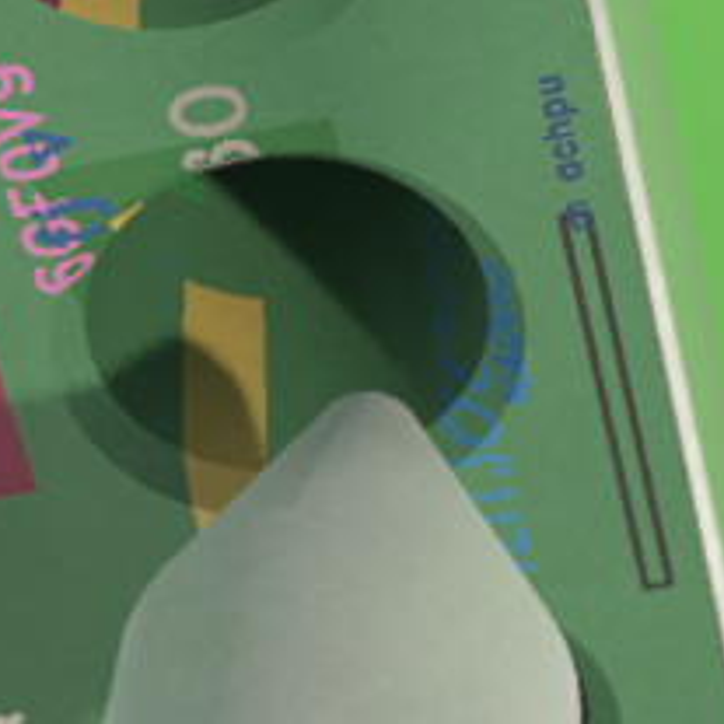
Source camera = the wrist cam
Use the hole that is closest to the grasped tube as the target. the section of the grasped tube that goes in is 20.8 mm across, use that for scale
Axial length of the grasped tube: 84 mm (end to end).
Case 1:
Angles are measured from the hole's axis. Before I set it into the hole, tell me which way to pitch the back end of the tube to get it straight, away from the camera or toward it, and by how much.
Away from the camera by 7°

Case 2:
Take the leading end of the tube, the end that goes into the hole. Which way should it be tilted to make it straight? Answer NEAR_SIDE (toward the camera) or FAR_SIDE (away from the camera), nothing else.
NEAR_SIDE

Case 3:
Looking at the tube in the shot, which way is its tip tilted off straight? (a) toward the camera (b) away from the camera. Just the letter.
b

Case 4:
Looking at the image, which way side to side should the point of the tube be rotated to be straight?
Left

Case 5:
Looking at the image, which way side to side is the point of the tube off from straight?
Right

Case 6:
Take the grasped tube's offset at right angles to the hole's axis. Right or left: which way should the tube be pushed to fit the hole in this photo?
It should be pushed to the left.

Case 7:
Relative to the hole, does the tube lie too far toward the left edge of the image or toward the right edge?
It lies too far toward the right edge.

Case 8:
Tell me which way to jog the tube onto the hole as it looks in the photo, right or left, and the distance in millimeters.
Left, 3.9 millimeters
